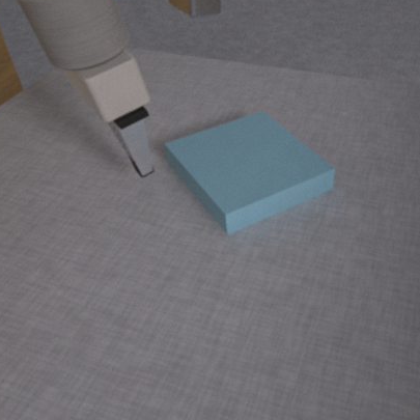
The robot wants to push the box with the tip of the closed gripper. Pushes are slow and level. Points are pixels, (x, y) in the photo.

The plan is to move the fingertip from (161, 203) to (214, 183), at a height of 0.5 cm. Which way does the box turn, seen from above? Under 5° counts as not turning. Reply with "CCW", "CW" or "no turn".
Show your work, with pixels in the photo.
In the photo, it goes mostly right.
The center of mass is at (247, 165). Projected to the push's height, it's at (247, 171).
The push's line passes through the center of mass.
Pushing right, through the center of mass, slides it with almost no turn.
Answer: no turn
